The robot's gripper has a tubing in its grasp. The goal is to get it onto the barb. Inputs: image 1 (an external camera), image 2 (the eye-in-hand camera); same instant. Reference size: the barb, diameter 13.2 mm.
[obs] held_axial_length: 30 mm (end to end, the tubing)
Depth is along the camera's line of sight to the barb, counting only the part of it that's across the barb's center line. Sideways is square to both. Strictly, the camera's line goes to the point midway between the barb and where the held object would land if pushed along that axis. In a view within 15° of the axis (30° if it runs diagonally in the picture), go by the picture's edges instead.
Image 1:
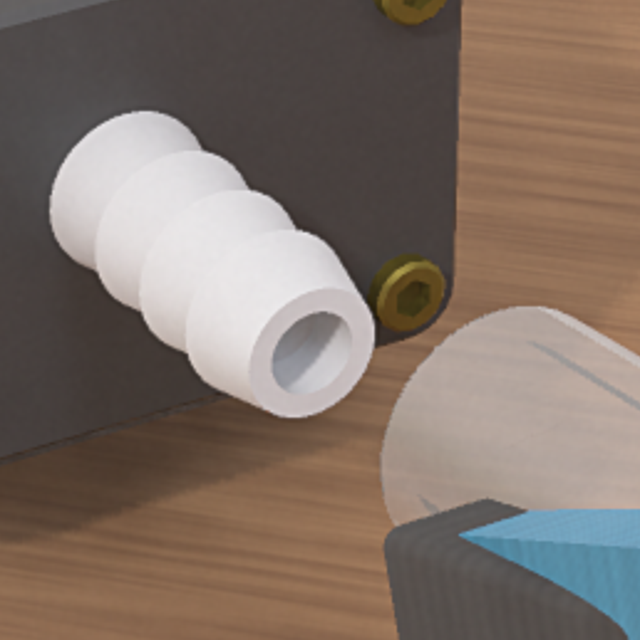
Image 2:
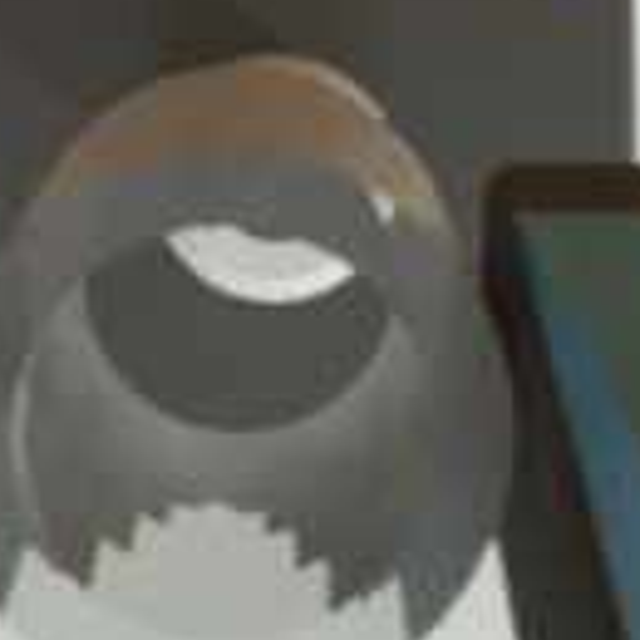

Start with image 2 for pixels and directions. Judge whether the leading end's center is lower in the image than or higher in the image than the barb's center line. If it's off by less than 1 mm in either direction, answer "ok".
lower
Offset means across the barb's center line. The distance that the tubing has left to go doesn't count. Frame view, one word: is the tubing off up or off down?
down
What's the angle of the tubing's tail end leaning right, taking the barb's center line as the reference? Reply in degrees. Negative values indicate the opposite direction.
-1.2
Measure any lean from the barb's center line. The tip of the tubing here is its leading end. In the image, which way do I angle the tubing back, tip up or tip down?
Tip down
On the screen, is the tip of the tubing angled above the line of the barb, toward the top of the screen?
Yes
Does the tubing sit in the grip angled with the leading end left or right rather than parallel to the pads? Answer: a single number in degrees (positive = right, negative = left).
1.2
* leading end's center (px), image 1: [497, 436]
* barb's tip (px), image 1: [312, 353]
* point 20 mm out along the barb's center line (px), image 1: [461, 484]
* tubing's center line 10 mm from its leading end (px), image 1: [583, 491]
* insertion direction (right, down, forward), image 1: [-0.43, -0.48, 0.76]
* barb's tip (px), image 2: [277, 180]
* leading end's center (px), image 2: [239, 279]
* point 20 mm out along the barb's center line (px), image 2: [285, 190]
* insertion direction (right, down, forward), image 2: [-0.06, 0.01, 1.00]
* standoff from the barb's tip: 0.021 m
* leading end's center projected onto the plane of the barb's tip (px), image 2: [237, 254]
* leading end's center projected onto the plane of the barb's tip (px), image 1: [336, 299]
